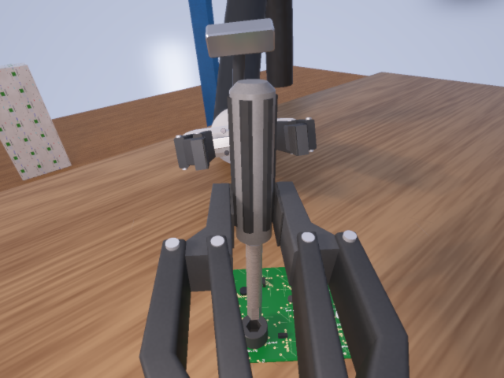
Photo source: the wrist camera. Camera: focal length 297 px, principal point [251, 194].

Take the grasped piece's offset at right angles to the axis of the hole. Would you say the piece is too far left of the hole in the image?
No

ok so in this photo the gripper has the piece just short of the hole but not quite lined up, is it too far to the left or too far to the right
too far to the right

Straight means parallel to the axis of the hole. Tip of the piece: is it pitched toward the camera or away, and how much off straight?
Toward, 3°

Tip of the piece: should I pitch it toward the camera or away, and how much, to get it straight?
Away, 3°

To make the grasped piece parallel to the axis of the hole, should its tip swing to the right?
Yes

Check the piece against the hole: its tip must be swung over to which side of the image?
Right

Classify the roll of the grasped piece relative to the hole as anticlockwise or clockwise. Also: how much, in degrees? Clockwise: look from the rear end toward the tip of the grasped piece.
Anticlockwise, 5°

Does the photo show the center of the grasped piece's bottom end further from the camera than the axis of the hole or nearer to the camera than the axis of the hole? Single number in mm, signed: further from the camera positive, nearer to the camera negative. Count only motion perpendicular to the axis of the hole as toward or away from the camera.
-3.0
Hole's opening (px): [253, 325]
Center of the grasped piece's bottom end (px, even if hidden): [254, 314]
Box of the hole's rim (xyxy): [246, 319, 260, 331]
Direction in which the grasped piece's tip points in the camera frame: [0.01, 0.87, 0.49]
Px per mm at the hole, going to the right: 1.6
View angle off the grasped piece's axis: 39°
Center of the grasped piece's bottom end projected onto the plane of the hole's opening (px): [256, 329]
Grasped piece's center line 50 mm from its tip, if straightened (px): [248, 250]
